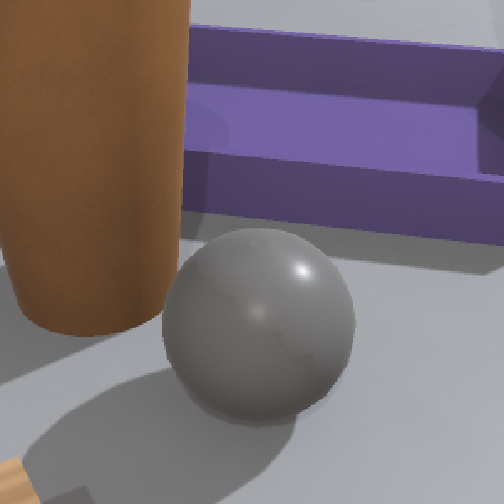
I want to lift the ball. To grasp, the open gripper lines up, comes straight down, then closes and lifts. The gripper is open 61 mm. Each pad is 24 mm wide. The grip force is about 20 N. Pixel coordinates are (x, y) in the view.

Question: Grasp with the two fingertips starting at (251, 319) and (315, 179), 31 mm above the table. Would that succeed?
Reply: No.
